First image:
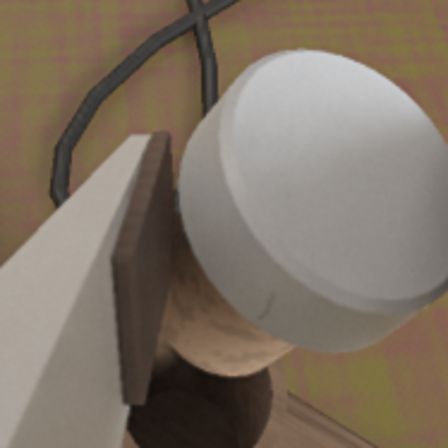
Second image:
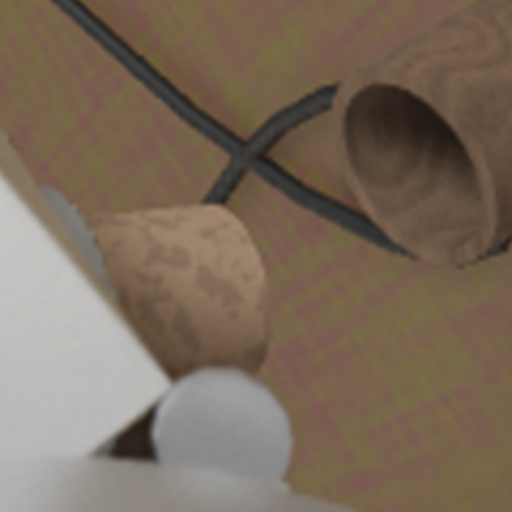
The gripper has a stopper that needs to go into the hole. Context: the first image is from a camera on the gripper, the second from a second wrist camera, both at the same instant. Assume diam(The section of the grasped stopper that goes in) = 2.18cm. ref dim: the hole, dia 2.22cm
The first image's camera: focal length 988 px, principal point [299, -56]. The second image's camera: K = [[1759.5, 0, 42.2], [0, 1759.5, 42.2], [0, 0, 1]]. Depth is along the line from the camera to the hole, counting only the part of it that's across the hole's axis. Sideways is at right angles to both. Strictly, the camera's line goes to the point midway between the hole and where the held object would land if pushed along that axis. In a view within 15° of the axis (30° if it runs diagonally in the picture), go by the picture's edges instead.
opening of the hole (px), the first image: [197, 391]
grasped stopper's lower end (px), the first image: [222, 291]
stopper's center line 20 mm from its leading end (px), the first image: [302, 216]
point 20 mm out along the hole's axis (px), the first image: [216, 332]
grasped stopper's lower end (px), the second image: [222, 293]
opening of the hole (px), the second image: [410, 167]
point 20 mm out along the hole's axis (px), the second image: [290, 242]
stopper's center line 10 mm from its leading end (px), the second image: [144, 308]
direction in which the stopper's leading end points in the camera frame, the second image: [0.90, -0.11, 0.42]
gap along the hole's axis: 30.8 mm
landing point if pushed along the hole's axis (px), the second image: [411, 173]
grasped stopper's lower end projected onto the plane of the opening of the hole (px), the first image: [192, 387]
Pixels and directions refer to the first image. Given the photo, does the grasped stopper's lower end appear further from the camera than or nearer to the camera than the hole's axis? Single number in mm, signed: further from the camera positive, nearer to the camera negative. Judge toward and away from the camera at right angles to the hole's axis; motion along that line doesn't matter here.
+0.3
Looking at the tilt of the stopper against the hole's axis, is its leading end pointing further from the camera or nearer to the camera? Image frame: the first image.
nearer
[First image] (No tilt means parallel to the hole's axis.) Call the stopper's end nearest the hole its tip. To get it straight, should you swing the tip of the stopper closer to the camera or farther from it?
farther
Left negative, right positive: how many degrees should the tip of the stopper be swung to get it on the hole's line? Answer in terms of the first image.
17°
